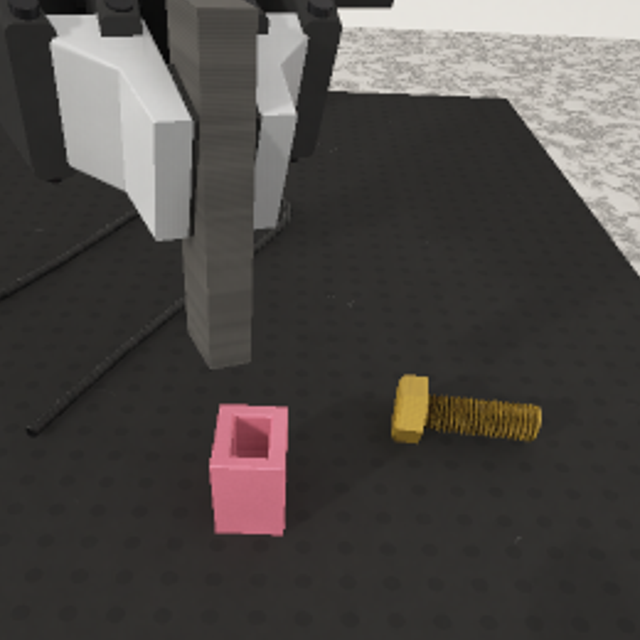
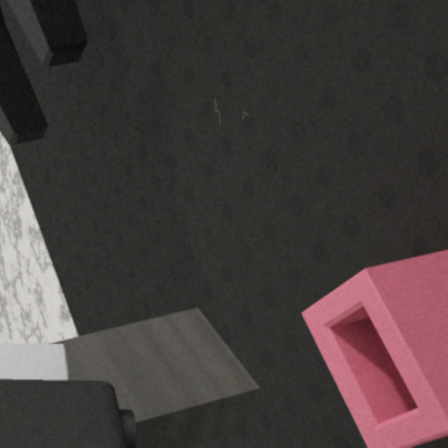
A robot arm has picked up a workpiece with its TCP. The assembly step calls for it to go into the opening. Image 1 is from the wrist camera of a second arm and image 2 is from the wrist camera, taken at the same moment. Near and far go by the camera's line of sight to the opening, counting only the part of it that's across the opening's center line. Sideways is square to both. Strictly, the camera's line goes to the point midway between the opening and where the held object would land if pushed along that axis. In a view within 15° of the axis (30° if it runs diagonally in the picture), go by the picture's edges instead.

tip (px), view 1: (218, 346)
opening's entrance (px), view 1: (251, 434)
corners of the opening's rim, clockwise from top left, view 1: (235, 414), (271, 416), (268, 456), (229, 455)
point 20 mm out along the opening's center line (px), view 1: (249, 371)
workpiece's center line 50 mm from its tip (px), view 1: (212, 81)
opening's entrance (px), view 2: (367, 365)
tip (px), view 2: (221, 367)
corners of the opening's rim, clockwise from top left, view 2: (326, 328), (360, 306), (415, 408), (374, 424)
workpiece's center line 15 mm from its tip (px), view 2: (129, 392)
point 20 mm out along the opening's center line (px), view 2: (264, 393)
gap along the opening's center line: 29.0 mm
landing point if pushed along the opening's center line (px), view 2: (378, 327)
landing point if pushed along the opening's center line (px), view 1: (225, 444)

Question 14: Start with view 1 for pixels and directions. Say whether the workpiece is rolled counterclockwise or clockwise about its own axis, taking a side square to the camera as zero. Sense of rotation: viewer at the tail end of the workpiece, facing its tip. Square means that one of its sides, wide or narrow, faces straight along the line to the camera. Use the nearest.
counterclockwise

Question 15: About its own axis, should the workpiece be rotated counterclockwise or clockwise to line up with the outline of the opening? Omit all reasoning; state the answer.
clockwise

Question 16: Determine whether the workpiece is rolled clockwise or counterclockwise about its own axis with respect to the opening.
counterclockwise

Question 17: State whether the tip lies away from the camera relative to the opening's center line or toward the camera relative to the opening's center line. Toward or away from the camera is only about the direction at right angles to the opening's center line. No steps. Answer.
toward

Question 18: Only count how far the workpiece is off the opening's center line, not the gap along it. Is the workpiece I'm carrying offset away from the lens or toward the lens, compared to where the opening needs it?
It's offset toward the lens.

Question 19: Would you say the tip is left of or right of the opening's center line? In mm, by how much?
left, 6.9 mm

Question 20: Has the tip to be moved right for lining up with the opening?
yes

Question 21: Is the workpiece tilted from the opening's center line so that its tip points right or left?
left

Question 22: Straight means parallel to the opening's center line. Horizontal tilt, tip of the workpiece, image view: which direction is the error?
Left
